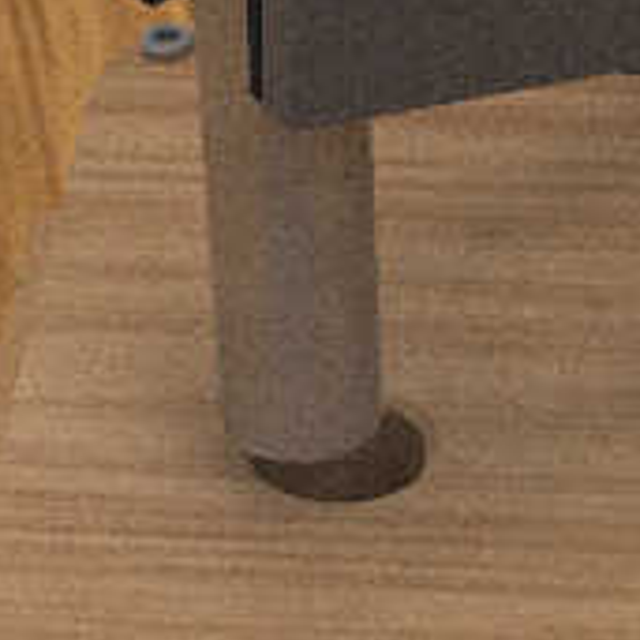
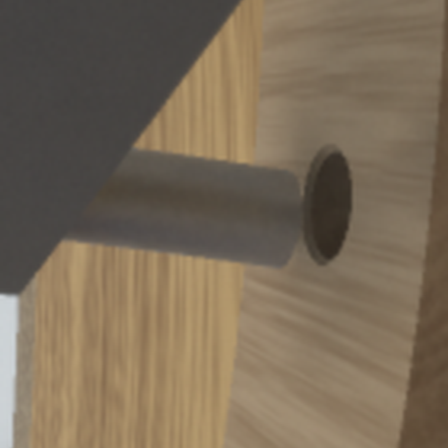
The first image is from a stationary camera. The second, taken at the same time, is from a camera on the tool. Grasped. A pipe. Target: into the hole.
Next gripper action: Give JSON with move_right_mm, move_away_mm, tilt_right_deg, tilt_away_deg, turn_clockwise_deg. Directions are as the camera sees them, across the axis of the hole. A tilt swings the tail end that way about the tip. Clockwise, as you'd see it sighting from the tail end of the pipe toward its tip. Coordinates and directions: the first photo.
{"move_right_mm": 2.7, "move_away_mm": 2.1, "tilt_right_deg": 1, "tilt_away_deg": -2, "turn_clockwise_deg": 0}
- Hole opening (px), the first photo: (341, 443)
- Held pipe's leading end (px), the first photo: (302, 415)
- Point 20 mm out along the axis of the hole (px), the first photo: (338, 205)
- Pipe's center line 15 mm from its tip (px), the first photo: (292, 231)
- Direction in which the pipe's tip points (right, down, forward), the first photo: [0.09, 0.76, 0.65]
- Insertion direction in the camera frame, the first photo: [0.07, 0.73, 0.68]
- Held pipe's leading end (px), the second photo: (283, 219)
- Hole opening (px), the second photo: (326, 204)
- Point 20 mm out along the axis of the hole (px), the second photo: (159, 185)
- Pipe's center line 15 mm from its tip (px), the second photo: (158, 201)
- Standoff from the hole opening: 4 mm
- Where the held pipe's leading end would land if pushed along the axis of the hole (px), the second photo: (315, 223)
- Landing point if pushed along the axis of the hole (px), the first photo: (303, 462)

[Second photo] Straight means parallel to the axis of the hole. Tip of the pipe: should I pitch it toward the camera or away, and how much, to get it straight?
Away, 2°

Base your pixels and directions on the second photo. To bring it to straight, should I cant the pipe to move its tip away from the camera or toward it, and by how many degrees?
Tip away from the camera, 2°

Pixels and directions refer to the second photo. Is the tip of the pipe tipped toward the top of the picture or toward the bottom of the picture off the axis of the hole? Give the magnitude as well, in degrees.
Down, 2°

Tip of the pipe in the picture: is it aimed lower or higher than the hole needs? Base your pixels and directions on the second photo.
lower
